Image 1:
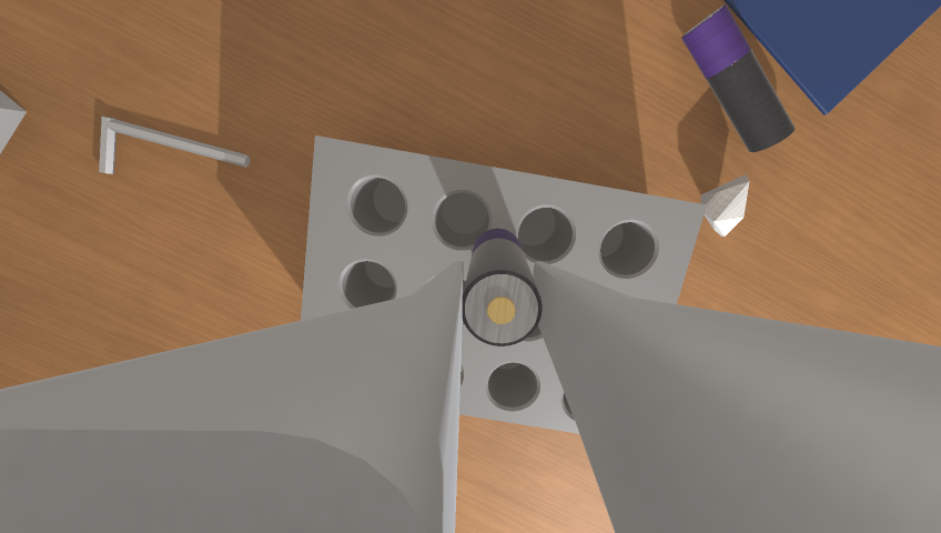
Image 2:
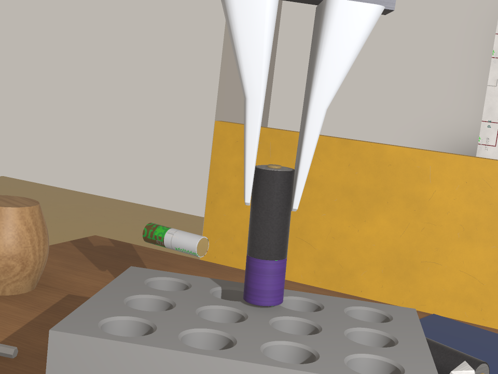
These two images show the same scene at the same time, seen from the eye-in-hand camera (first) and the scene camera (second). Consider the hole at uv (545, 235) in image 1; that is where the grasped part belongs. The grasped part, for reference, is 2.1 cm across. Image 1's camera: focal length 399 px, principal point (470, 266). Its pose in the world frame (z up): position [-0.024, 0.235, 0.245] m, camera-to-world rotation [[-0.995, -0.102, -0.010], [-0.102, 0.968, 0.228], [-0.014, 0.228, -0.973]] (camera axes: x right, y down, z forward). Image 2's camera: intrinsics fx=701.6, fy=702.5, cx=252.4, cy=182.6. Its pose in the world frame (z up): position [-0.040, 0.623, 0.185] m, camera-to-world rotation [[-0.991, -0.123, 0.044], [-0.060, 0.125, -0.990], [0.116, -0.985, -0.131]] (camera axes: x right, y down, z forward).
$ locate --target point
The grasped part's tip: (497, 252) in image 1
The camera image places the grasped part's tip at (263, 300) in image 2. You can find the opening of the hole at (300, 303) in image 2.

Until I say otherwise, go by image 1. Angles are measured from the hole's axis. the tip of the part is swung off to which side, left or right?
right
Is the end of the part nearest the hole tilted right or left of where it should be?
right
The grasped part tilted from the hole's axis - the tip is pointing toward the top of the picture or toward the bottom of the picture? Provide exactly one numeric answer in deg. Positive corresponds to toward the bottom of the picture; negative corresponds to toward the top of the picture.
-1
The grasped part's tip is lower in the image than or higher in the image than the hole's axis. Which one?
lower
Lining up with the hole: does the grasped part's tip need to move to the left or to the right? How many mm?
20.7 mm right
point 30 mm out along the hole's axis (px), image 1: (560, 248)
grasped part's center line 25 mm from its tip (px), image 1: (498, 266)
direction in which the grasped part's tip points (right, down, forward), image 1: [0.05, -0.24, 0.97]
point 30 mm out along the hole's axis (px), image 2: (307, 249)
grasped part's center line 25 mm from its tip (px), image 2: (267, 253)
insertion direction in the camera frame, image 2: [-0.12, 0.98, 0.13]
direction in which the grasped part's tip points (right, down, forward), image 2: [-0.08, 0.99, 0.15]
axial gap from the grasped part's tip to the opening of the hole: 2.2 mm
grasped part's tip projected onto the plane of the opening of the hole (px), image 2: (262, 304)
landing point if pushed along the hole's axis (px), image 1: (497, 251)
